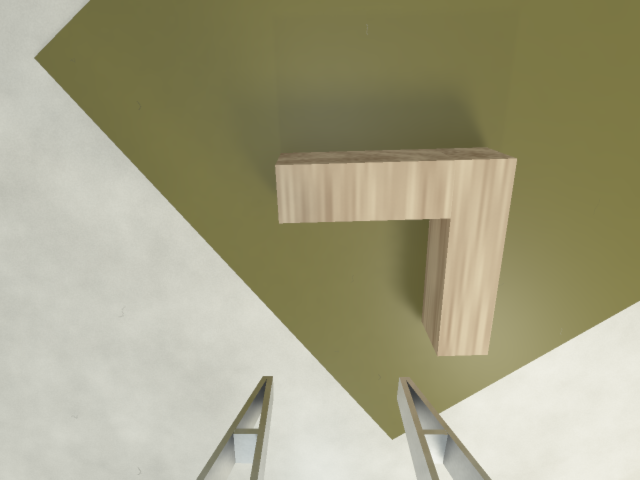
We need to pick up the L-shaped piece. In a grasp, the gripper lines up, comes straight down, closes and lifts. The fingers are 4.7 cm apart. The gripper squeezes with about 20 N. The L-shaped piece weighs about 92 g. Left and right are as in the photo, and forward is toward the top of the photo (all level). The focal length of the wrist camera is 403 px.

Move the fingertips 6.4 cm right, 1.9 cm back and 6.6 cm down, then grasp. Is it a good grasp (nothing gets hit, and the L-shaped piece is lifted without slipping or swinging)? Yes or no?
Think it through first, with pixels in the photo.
Open fingertips: [404, 328] and [489, 329]
Their height above the table: 1.8 cm
Way in: clear.
The fingers overlap it by 1.5 cm from their tips.
Width at the pads: 2.5 cm
Once gripped, the pads press on it head-on.
Weight: about 92 g
Center of mass: [419, 224], 6.5 cm horizontally from the middle of where it's gripped
The pads can hold that.
Answer: Yes

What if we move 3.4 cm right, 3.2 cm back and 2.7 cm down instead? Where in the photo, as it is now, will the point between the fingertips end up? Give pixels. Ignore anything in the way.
[404, 400]

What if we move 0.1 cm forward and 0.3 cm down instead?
[335, 380]

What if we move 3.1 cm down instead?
[332, 338]

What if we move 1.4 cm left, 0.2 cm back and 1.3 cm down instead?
[300, 368]
